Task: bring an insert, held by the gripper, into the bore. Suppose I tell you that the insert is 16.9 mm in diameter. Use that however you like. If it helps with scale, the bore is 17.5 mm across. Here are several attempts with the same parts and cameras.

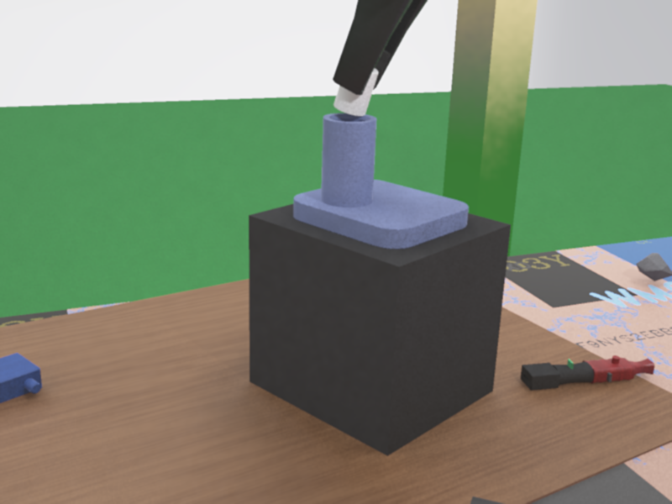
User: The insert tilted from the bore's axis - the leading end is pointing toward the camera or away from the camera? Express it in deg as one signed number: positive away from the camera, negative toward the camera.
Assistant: 5.3
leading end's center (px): (349, 109)
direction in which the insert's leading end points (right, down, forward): [-0.28, 0.87, 0.41]
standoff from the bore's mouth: 2.4 mm

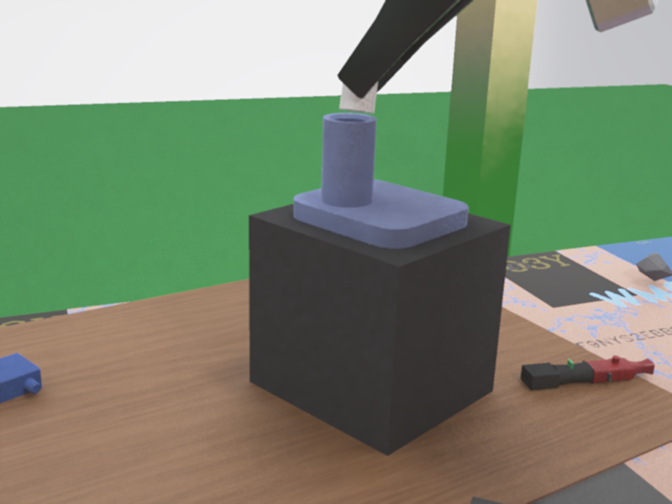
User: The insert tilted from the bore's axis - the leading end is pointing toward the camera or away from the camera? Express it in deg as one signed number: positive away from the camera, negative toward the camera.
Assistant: -13.4
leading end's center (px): (356, 110)
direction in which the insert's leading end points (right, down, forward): [-0.12, 0.99, 0.11]
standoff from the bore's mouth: 6.2 mm

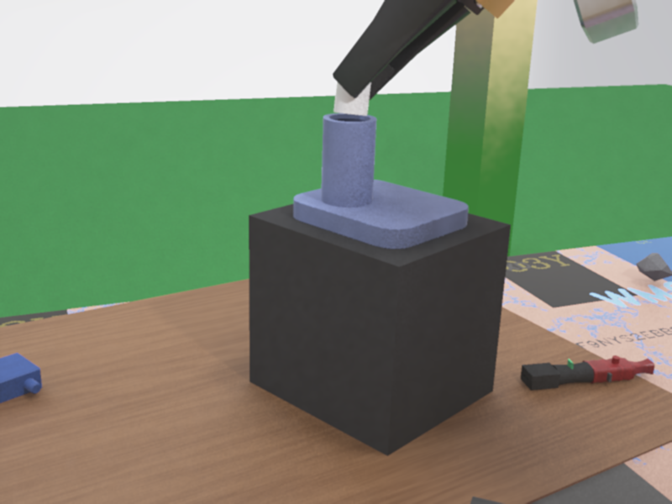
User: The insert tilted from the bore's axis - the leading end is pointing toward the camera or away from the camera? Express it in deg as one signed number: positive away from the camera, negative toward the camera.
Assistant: -10.4
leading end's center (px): (350, 113)
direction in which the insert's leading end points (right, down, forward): [-0.11, 0.98, 0.16]
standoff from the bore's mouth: 2.0 mm

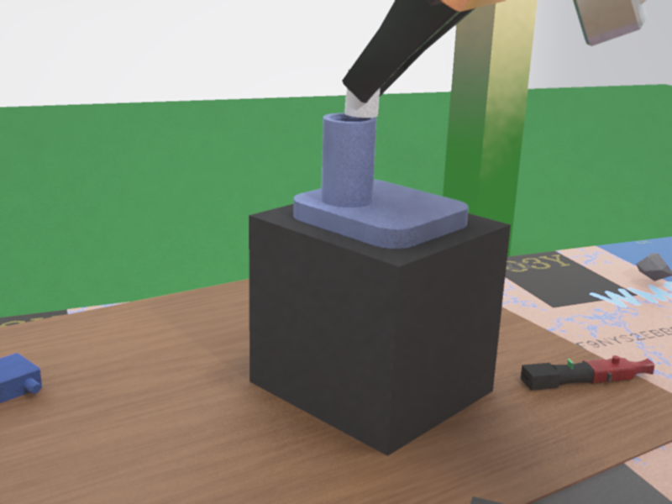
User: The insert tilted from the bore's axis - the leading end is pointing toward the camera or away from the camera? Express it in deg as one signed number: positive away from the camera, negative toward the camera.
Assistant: -1.0
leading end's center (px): (361, 114)
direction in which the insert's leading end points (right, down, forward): [-0.07, 0.94, 0.32]
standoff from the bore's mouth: 0.5 mm

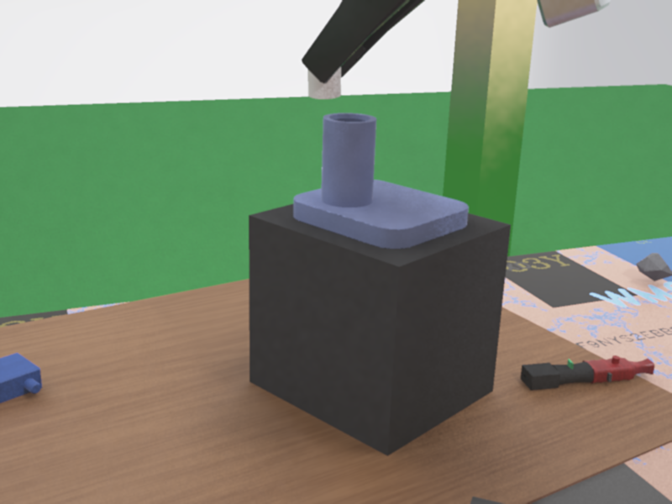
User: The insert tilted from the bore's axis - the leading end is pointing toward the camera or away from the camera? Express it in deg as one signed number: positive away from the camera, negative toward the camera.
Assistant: 6.4
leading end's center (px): (324, 94)
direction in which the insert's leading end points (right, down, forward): [0.01, 0.90, 0.44]
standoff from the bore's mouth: 10.4 mm

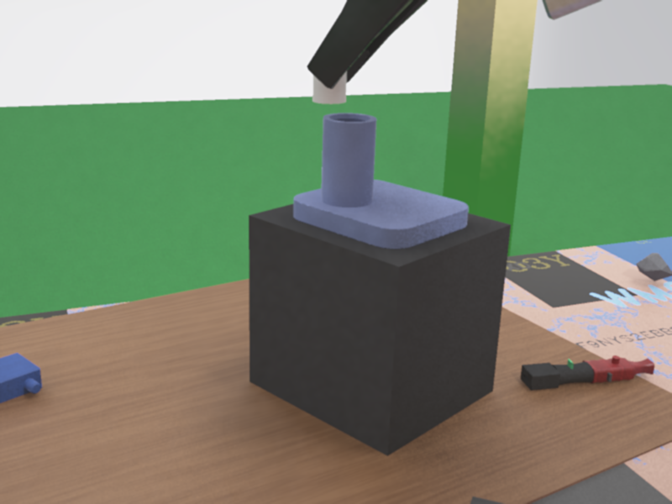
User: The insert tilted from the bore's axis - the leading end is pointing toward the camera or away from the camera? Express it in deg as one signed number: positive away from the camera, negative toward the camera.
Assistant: -0.2
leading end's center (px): (329, 101)
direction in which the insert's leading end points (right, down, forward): [-0.02, 0.94, 0.34]
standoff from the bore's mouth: 7.6 mm

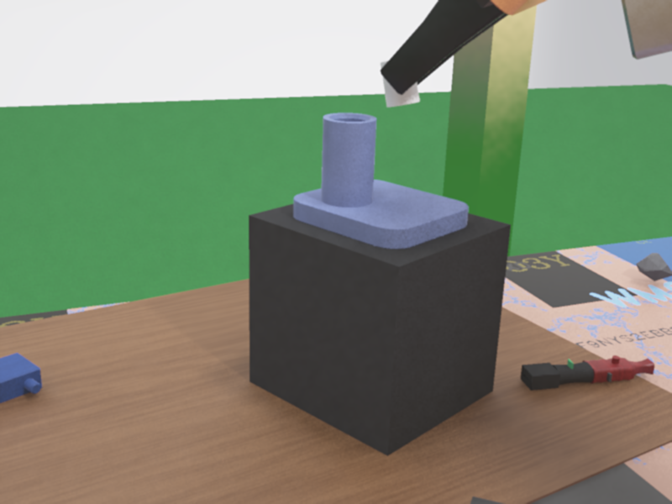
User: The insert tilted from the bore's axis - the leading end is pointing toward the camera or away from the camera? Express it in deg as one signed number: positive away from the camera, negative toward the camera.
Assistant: -7.4
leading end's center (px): (403, 104)
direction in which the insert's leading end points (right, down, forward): [0.17, 0.96, 0.20]
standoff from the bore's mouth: 6.4 mm

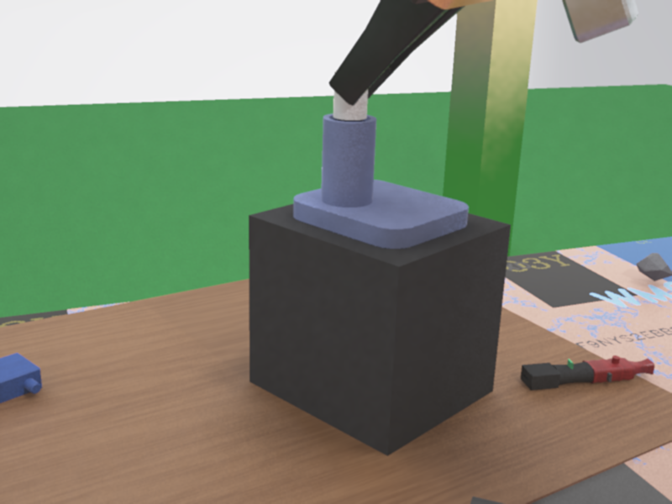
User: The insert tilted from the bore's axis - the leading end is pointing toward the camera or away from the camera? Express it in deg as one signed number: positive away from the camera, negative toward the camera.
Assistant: 0.0
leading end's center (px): (349, 117)
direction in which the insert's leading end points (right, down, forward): [-0.03, 0.94, 0.34]
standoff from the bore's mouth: 0.4 mm
